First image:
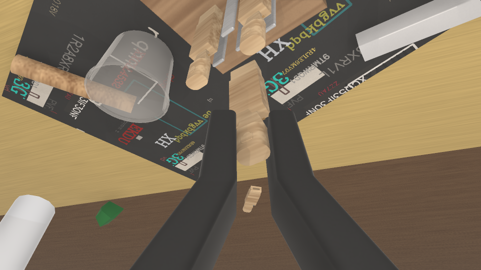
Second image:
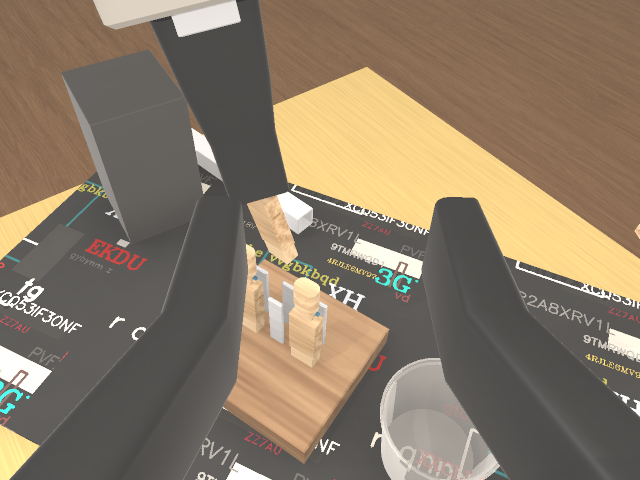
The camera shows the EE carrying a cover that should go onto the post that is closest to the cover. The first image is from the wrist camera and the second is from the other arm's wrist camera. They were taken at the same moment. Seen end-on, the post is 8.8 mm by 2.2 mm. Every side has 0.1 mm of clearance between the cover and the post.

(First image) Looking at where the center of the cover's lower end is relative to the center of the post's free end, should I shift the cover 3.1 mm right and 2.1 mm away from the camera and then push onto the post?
Not yet. That move goes the wrong way. Tilt the cover's rear end 4° left and 14° away from the camera, pivoting on its leading end. Twist it 11° counterclockwise, as seen from its rear end. Shift the cover 3.1 mm left and 2.1 mm away from the camera. Then push it straight on.

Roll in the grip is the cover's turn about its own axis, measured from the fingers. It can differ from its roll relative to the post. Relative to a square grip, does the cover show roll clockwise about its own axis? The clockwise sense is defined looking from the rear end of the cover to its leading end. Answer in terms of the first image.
No

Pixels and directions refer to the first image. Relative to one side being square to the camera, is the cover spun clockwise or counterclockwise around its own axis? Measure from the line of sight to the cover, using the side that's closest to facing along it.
Counterclockwise

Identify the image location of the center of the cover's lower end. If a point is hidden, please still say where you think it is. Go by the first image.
x=245, y=71

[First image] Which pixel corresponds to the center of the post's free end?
x=241, y=47

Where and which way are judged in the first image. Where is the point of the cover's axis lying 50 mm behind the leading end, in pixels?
x=251, y=133

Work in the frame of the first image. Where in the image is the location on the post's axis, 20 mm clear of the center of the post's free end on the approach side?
x=239, y=71

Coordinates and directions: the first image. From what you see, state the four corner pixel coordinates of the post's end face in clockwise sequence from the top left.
x=236, y=50, x=246, y=43, x=247, y=44, x=237, y=51

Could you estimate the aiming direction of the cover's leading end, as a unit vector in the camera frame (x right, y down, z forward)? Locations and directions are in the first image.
[-0.03, -0.62, 0.78]

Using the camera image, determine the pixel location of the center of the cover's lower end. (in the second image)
x=283, y=253

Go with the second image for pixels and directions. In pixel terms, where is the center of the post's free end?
x=289, y=285

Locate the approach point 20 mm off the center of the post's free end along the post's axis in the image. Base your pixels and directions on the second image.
x=289, y=260

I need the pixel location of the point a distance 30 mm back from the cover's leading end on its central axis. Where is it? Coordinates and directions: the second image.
x=265, y=209

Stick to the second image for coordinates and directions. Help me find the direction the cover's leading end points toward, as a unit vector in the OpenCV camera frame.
[0.21, 0.66, 0.72]

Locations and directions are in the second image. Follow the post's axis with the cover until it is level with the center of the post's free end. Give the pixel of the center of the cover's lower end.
x=284, y=281

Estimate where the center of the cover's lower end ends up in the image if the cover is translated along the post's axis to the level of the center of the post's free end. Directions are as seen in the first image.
x=247, y=44
